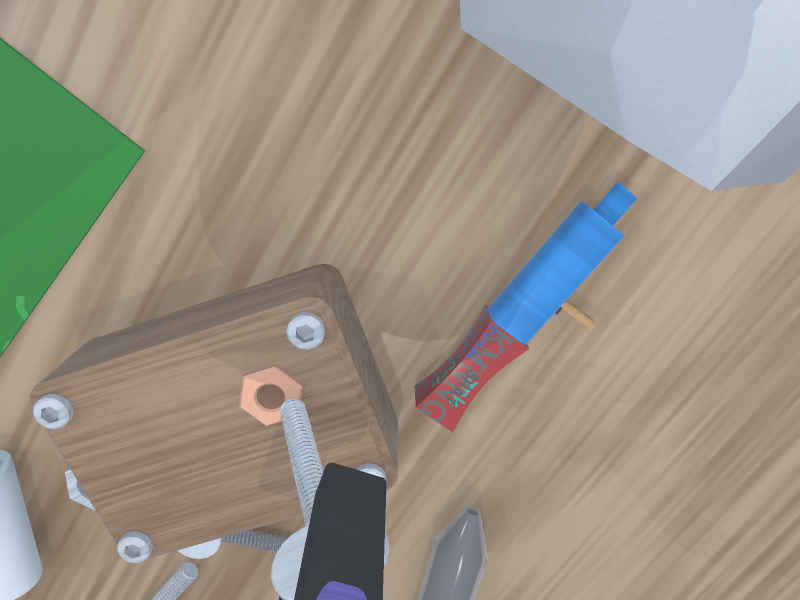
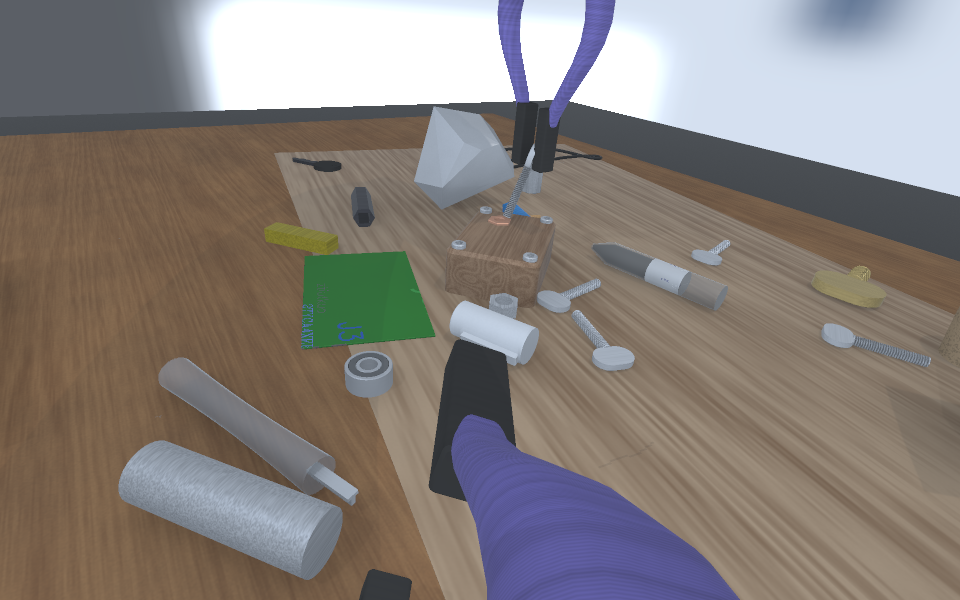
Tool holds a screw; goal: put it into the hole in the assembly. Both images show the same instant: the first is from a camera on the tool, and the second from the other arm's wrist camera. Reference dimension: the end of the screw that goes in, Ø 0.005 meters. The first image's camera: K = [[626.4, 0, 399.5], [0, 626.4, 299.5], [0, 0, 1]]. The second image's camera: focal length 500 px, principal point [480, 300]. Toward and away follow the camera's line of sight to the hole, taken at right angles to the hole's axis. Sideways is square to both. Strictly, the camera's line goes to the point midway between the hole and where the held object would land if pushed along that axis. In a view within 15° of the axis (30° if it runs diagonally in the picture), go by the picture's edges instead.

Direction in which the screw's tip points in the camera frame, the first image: [-0.30, -0.48, 0.82]
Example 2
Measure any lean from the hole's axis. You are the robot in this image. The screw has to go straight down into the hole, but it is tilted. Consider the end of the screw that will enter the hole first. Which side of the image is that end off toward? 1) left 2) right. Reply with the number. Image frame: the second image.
1
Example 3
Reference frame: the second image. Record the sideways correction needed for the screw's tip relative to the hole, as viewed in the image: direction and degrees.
Right, 17°
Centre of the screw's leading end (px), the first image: [292, 408]
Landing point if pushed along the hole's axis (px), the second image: [506, 218]
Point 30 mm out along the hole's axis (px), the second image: [505, 164]
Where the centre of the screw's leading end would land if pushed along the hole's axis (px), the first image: [293, 406]
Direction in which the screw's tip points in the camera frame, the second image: [-0.38, 0.87, 0.32]
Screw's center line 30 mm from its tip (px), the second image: [529, 164]
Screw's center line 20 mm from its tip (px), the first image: [311, 484]
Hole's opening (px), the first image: [270, 397]
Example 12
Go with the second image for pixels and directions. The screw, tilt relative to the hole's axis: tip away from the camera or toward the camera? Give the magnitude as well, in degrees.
Toward, 11 degrees
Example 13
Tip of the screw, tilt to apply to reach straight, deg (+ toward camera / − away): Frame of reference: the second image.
-11°
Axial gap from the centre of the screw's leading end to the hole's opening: 0.9 mm
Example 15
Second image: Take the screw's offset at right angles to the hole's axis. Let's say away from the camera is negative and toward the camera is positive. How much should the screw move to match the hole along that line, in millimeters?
+2.9 mm
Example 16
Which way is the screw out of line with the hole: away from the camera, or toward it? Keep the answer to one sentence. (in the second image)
It is out of line away from the camera.
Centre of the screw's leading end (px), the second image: [506, 216]
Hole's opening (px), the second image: [499, 219]
